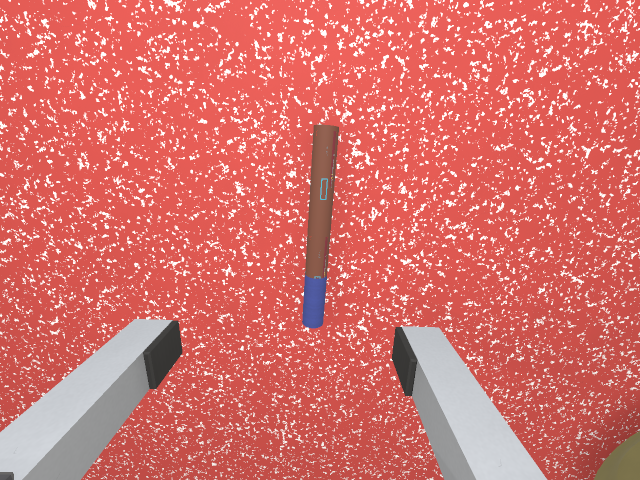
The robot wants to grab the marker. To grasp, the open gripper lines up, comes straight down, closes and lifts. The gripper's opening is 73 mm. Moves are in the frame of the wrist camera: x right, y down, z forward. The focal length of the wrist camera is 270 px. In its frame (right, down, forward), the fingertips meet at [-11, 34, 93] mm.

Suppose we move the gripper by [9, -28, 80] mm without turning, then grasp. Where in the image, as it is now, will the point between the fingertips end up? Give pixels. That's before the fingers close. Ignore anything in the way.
[317, 249]

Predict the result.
The fingers miss it, and close on air.

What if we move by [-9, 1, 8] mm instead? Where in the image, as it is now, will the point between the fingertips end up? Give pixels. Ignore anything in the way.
[266, 333]

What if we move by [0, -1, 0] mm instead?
[287, 335]

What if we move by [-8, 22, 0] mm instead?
[264, 404]

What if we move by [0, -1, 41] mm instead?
[297, 306]
